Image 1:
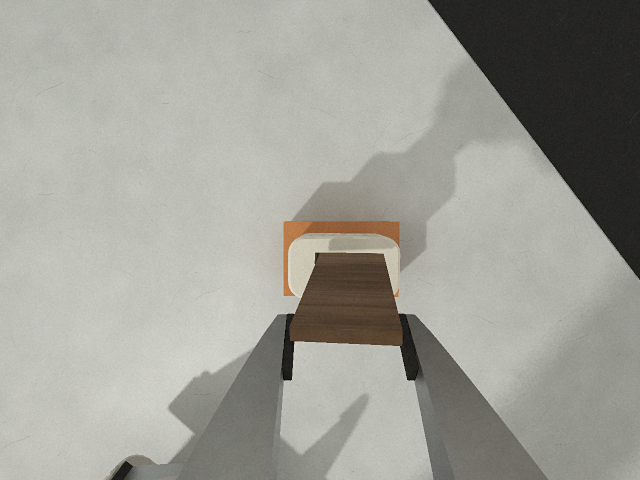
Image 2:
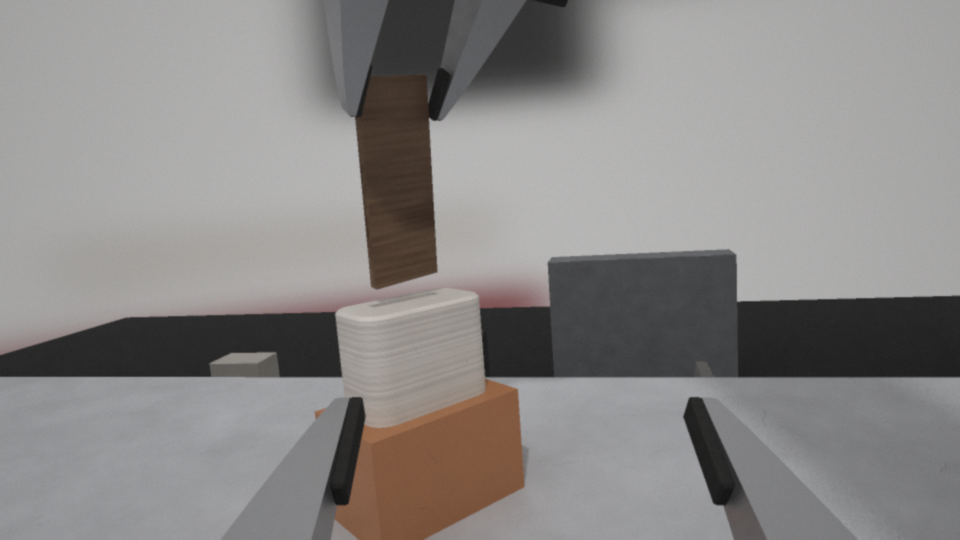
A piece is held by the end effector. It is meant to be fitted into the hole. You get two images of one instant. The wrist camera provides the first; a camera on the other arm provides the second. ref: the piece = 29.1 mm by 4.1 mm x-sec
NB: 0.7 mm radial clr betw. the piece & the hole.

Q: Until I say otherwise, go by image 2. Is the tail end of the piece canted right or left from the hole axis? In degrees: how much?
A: right, 1 degree

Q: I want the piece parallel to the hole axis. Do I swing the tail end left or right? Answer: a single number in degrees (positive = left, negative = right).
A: 1

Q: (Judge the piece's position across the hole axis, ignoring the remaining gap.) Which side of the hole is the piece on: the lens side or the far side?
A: the far side

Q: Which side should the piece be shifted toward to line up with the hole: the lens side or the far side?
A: the lens side

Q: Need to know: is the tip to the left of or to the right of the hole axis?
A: right

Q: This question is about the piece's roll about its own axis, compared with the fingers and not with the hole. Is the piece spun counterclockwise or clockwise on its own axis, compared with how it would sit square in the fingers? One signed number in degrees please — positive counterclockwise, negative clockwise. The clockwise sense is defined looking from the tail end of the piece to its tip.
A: 1

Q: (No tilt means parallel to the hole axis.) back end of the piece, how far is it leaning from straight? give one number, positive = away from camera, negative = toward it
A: -11°

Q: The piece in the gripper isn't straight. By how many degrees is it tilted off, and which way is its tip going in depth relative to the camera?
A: 11°, tip away from the camera
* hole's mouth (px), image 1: [346, 258]
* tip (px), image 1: [351, 257]
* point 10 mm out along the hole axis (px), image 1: [347, 260]
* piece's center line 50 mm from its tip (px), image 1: [348, 297]
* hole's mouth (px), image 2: [404, 299]
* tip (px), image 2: [405, 279]
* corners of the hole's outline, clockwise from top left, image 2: [367, 305], [432, 292], [439, 293], [374, 307]
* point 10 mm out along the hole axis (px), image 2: [402, 274]
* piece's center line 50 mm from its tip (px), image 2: [395, 153]
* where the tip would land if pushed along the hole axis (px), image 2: [407, 298]
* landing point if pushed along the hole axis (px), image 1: [350, 255]

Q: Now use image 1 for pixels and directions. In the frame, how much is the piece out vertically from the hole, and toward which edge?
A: 2 mm, toward the top edge
